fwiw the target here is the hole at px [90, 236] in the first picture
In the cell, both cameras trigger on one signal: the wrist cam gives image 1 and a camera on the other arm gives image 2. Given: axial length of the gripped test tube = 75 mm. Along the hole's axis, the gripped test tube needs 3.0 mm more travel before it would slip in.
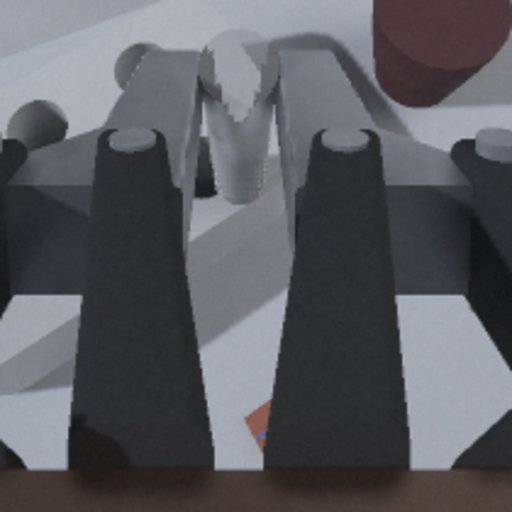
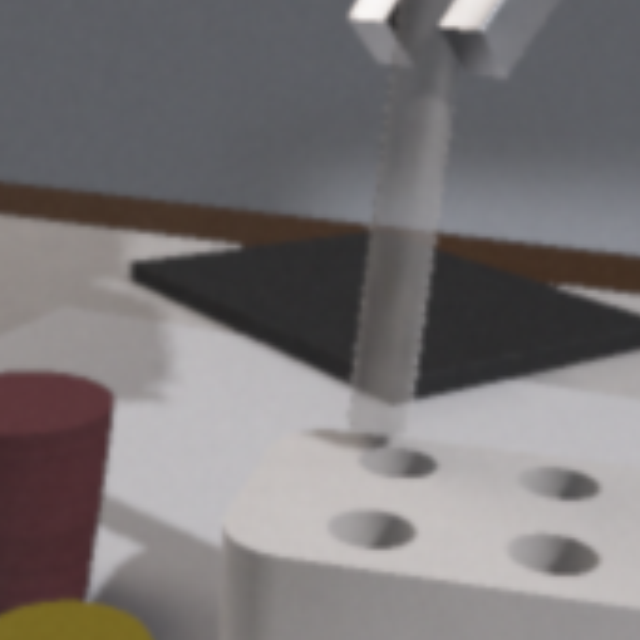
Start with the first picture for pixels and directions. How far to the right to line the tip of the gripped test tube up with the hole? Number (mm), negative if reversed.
-30.9
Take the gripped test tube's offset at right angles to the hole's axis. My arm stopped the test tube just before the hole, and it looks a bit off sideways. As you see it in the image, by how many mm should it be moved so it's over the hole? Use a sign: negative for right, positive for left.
+30.9 mm
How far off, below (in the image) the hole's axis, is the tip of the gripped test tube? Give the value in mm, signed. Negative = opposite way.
-10.7
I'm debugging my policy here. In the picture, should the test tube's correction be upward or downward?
Downward
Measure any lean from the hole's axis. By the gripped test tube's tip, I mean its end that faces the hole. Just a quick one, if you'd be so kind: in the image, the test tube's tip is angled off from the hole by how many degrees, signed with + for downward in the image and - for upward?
-5°
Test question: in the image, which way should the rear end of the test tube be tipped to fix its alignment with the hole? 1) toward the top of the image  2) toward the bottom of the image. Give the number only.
1
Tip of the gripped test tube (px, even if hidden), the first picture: (239, 179)
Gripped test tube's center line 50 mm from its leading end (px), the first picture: (239, 117)
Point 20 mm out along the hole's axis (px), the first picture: (74, 211)
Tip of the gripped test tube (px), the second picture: (377, 427)
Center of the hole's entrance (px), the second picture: (558, 483)
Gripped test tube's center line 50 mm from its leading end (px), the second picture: (415, 136)
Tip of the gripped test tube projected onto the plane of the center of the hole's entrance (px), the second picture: (376, 443)
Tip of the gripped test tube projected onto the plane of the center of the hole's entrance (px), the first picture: (239, 183)
